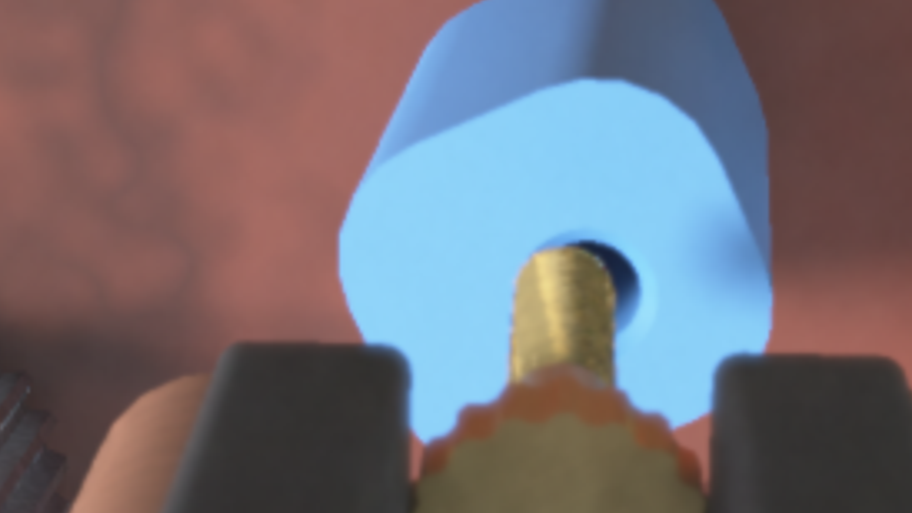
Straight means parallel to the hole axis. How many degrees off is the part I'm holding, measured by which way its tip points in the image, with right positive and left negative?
-3°

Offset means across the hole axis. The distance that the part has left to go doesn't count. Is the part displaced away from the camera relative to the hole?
No

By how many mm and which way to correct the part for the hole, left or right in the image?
1.4 mm right
